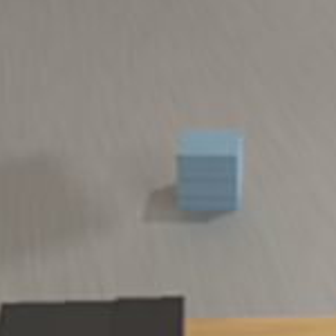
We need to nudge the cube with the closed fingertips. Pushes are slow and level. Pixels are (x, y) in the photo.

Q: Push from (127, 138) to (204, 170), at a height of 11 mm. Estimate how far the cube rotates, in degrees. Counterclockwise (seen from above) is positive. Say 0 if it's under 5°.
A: -20
